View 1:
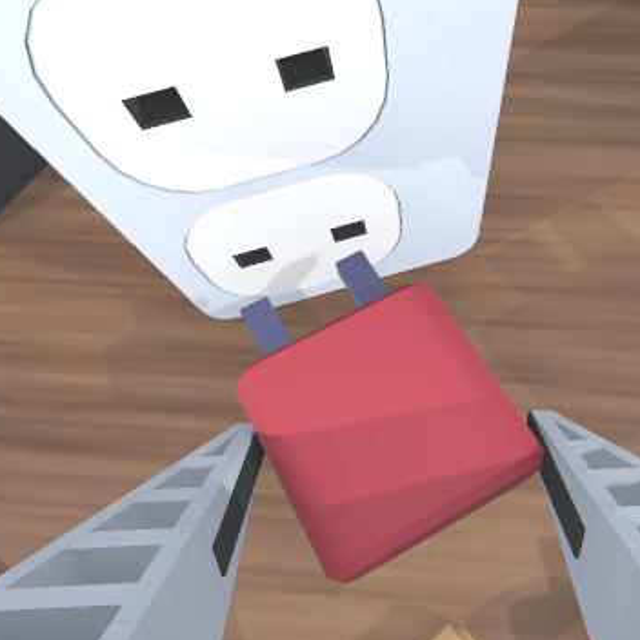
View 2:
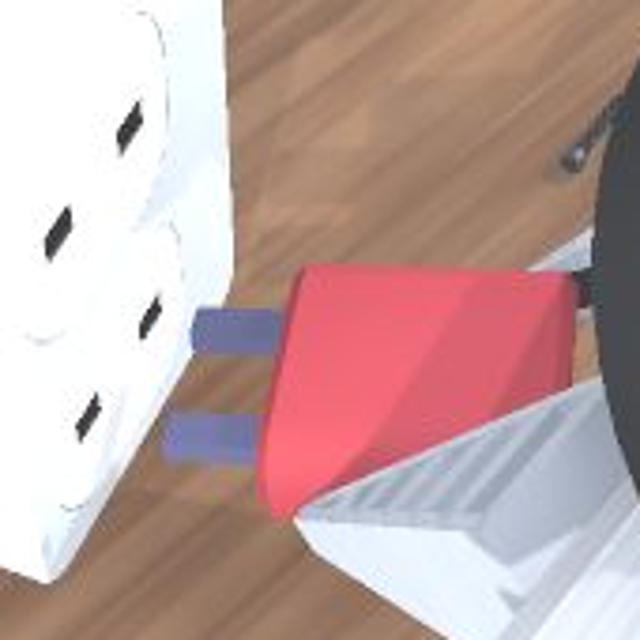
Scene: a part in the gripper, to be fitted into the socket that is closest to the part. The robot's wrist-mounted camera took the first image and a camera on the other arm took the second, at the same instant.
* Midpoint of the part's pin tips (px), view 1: (302, 283)
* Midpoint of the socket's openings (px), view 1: (301, 244)
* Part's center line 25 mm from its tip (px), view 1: (357, 377)
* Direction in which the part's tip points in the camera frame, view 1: [-0.49, -0.82, 0.30]
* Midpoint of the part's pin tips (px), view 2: (179, 381)
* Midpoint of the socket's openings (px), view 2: (119, 367)
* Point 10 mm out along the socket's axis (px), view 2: (177, 386)
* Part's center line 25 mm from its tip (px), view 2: (341, 389)
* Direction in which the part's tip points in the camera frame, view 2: [-0.97, -0.07, 0.25]
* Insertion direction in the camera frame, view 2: [-0.90, -0.32, 0.30]
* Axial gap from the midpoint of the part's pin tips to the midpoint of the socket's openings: 11.3 mm
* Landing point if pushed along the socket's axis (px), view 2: (113, 359)
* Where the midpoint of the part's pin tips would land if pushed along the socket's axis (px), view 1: (290, 237)
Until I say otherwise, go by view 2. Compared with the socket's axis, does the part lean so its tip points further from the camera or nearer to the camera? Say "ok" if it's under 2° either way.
Nearer
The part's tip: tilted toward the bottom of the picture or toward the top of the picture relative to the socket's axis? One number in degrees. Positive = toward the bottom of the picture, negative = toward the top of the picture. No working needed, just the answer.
15
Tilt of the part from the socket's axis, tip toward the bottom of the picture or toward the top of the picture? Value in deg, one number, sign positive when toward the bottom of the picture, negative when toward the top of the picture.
15
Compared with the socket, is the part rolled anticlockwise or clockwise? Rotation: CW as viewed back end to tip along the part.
Clockwise
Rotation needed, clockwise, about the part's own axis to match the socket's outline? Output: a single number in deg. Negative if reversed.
-2
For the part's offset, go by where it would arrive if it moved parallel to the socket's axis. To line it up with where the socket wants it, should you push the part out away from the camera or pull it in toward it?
Push out
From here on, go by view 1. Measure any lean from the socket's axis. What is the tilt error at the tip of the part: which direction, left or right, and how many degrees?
Left, 13°
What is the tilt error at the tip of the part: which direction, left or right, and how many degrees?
Left, 13°
